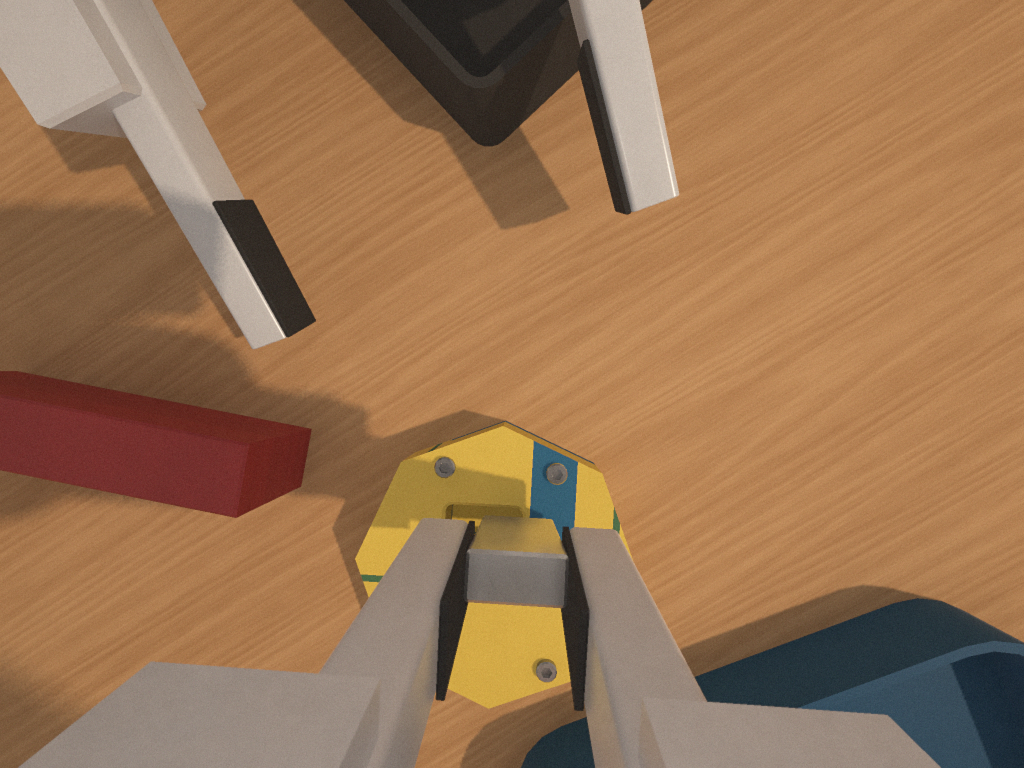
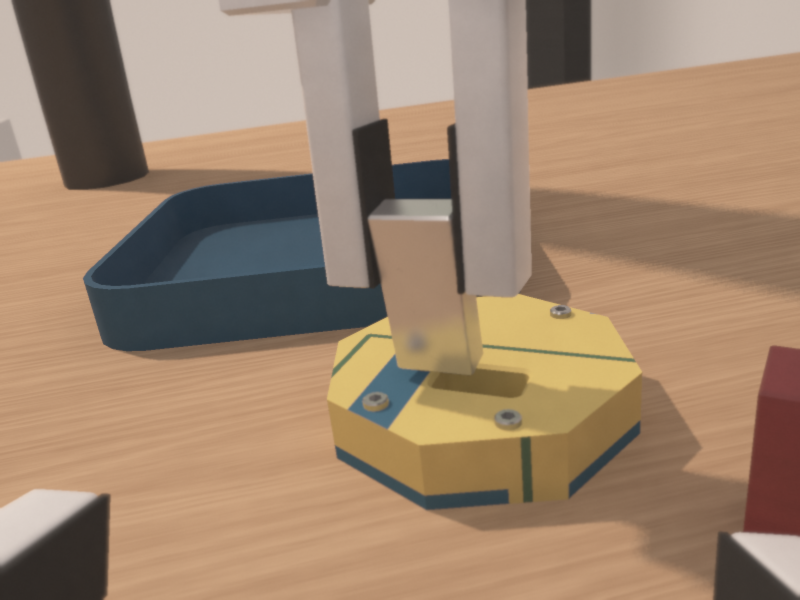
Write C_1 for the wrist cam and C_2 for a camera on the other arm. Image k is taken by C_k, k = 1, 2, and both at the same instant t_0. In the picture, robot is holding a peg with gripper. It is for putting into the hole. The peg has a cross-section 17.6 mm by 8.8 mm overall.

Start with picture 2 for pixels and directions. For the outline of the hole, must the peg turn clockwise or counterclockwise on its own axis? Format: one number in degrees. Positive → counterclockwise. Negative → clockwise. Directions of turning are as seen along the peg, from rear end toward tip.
0

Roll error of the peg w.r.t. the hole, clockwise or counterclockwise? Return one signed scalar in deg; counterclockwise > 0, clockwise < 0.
0

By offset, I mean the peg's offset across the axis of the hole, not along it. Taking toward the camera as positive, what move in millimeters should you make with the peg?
3.2 mm

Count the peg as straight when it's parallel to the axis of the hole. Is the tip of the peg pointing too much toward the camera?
No

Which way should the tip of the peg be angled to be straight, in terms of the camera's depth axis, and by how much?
Toward the camera, 7°
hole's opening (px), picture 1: (482, 528)
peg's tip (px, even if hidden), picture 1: (517, 534)
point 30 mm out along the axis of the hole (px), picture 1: (468, 579)
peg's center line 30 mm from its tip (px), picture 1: (516, 567)
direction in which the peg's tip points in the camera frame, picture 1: [0.02, 0.12, 0.99]
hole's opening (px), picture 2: (480, 378)
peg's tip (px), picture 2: (440, 361)
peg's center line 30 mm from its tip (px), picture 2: (420, 240)
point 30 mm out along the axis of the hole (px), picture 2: (470, 248)
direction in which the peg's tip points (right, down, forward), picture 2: [0.16, 0.85, 0.50]
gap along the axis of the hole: 3.1 mm
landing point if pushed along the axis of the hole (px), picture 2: (442, 373)
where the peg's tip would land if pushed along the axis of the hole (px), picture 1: (517, 530)

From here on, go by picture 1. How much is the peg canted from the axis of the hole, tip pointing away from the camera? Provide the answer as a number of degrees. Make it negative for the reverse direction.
8
